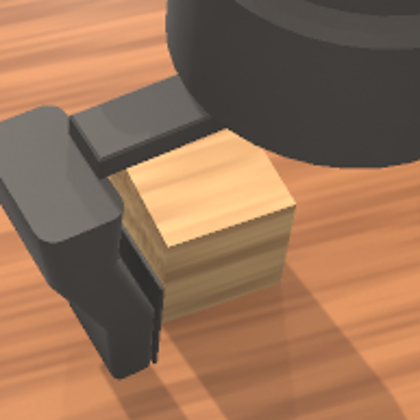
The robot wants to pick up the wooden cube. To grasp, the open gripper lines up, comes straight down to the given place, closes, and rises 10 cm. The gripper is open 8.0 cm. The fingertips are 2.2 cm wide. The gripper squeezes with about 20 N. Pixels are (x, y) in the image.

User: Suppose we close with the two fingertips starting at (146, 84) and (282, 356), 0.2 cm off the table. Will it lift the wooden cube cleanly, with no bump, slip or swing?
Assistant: Yes.
